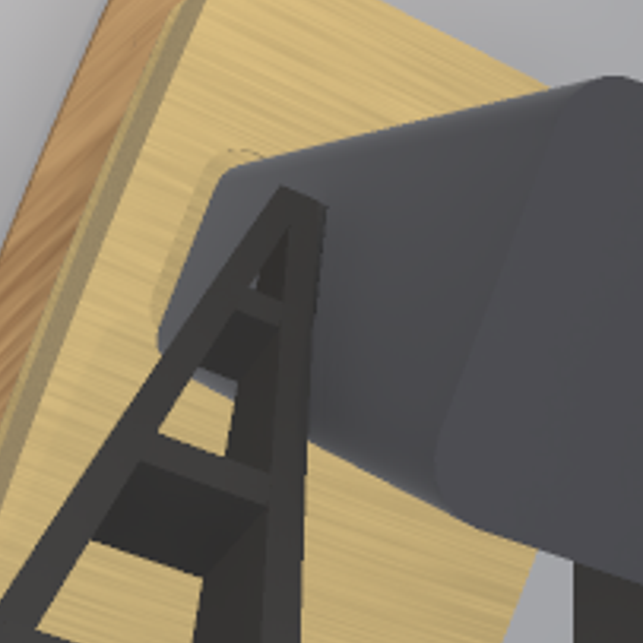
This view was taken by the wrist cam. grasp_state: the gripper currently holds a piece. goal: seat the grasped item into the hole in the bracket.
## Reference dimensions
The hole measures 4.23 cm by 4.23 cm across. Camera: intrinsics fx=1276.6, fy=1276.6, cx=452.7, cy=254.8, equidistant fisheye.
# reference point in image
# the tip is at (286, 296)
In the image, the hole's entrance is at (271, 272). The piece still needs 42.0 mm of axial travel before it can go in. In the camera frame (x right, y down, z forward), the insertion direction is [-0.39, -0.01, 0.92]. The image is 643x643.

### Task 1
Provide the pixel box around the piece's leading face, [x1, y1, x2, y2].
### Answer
[146, 153, 418, 434]

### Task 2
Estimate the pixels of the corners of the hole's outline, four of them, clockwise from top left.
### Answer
(217, 135), (398, 216), (325, 404), (137, 330)

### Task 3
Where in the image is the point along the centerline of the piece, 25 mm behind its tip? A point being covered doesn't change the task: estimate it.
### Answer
(329, 303)

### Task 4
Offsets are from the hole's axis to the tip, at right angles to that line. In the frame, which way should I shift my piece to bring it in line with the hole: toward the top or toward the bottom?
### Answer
top

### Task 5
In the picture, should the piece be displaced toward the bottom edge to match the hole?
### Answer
No

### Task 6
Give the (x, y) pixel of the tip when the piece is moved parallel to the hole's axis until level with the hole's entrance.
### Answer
(231, 287)

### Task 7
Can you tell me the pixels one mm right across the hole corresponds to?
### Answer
4.7

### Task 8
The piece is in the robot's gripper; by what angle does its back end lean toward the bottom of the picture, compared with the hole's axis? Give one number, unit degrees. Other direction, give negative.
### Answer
0
